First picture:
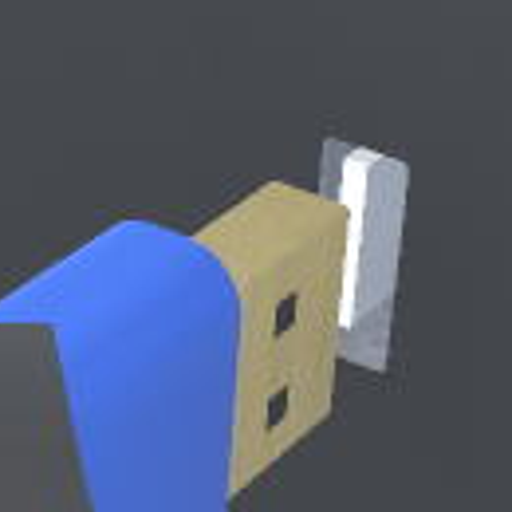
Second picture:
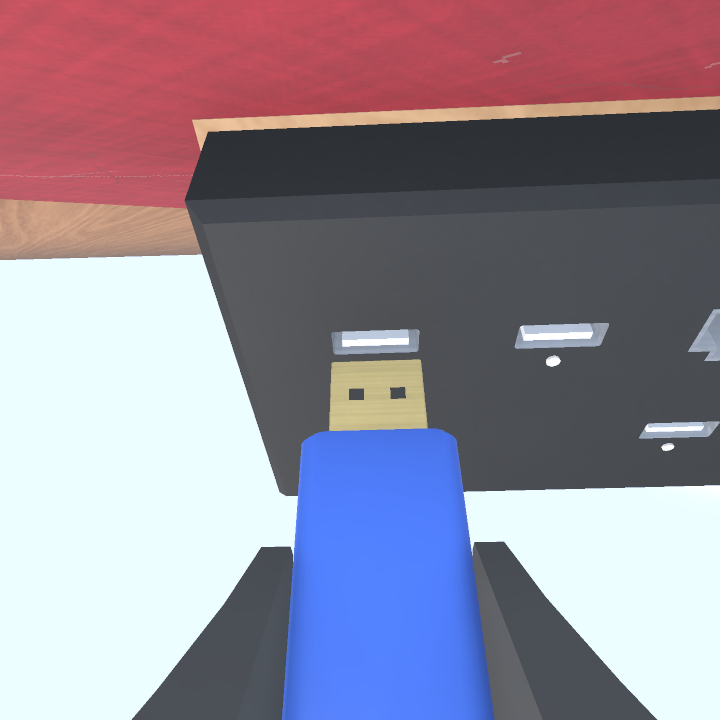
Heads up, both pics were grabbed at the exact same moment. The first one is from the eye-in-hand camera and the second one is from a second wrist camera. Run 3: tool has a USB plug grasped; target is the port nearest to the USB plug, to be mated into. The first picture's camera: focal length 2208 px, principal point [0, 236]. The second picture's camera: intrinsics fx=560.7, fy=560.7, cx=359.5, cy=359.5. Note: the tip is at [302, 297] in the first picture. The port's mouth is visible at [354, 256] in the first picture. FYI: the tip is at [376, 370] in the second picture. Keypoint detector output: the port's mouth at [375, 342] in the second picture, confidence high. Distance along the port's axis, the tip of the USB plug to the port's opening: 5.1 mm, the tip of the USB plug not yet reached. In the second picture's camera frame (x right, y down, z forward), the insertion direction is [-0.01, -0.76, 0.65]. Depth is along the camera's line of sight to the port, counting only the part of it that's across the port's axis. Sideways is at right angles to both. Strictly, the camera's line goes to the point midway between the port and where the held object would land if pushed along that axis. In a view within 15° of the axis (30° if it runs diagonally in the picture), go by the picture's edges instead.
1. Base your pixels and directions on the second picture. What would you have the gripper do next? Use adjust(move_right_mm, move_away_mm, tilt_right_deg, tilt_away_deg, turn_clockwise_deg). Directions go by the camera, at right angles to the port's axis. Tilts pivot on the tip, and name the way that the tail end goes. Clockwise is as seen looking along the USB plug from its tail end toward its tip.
adjust(0.0, 0.0, 0, 0, 0)

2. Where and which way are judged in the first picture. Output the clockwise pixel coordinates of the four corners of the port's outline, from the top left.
[323, 135], [409, 163], [384, 374], [304, 342]

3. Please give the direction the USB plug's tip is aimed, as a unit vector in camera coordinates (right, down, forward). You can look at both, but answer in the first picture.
[0.61, -0.39, 0.69]

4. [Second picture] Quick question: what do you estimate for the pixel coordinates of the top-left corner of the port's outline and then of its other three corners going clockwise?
[330, 332], [419, 329], [418, 351], [333, 354]

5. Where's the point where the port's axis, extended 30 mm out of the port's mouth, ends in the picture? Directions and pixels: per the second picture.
[382, 548]

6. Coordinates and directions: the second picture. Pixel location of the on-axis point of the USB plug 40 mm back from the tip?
[387, 712]

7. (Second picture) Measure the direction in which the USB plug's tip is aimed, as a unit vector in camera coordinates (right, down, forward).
[-0.01, -0.76, 0.65]

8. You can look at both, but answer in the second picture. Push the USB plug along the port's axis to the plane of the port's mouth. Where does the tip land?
[375, 342]

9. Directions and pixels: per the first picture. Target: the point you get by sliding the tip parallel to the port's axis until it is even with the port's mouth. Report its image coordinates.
[354, 256]
